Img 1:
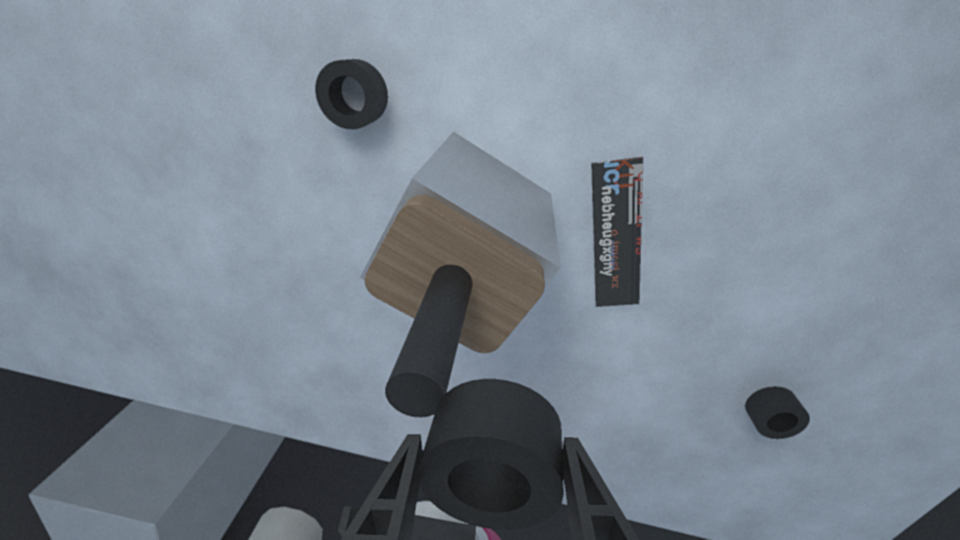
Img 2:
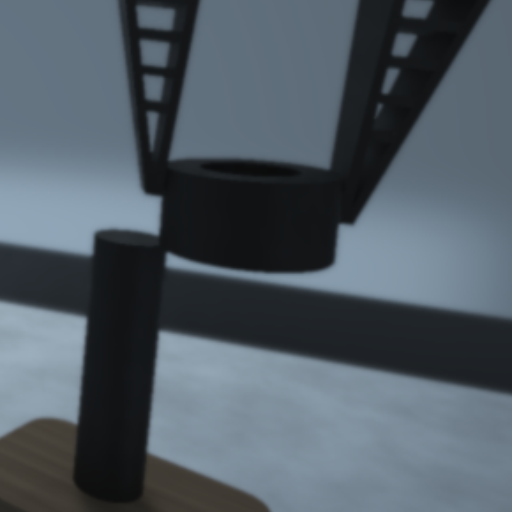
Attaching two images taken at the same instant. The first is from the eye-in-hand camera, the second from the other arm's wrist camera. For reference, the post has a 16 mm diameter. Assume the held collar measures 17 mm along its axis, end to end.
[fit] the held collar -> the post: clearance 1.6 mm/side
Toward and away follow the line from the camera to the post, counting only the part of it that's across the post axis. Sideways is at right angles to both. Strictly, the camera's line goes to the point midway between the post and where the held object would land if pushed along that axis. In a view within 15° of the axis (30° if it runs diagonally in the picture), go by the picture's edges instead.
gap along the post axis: 1 mm
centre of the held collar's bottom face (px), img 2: [243, 251]
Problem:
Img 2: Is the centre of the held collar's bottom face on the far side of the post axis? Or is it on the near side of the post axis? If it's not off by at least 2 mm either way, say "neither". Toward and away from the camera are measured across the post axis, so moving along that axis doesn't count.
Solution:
near side
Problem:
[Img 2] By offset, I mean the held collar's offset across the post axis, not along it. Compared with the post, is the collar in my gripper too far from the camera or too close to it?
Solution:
It's too close to the camera.
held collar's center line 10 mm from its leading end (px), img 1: [492, 458]
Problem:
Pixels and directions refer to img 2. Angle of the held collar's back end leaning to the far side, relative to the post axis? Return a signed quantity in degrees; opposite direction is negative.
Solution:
-1.2
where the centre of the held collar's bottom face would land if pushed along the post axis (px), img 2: [242, 254]
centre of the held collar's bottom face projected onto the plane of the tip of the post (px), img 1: [497, 423]
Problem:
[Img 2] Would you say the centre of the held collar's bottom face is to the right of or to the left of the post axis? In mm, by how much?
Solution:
right, 23 mm
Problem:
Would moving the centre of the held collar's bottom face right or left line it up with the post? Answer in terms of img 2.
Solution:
left
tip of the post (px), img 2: [130, 237]
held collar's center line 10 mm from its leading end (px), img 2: [246, 204]
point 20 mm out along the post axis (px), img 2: [139, 148]
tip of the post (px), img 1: [414, 395]
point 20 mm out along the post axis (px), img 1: [392, 462]
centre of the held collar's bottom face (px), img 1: [497, 425]
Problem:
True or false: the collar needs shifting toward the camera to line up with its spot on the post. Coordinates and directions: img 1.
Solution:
True
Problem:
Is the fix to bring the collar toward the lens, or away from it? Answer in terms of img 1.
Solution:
Toward the lens, 3 mm.
